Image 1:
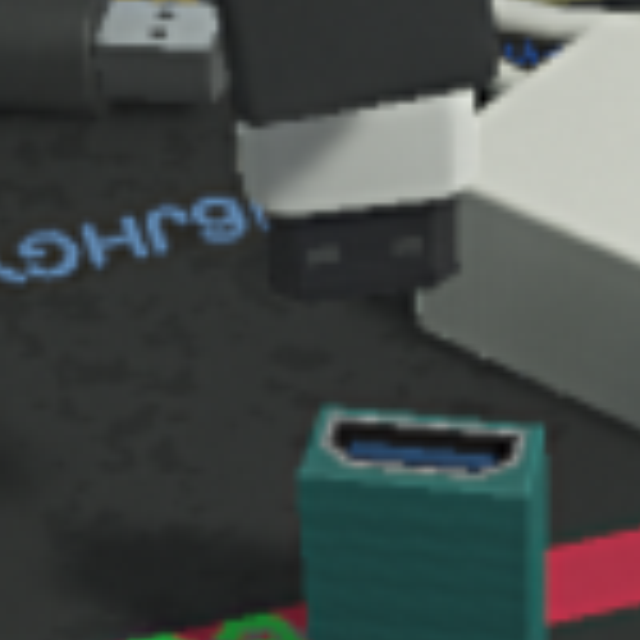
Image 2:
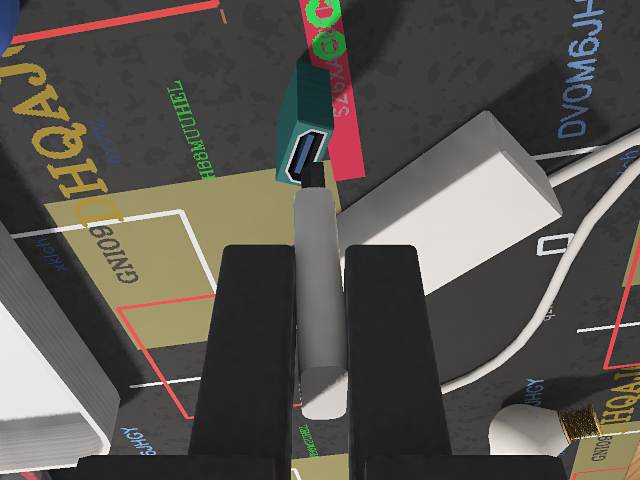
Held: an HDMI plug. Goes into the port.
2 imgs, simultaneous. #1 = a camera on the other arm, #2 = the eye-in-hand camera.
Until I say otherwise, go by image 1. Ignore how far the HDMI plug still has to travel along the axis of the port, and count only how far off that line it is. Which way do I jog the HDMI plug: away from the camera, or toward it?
toward

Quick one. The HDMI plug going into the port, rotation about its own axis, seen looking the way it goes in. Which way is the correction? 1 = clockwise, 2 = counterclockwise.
1

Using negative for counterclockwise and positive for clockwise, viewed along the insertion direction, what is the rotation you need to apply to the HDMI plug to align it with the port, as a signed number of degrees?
+18°

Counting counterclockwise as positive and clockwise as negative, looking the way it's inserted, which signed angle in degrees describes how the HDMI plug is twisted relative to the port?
18°

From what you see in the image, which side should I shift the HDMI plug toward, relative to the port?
The right

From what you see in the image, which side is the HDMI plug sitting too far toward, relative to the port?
The left
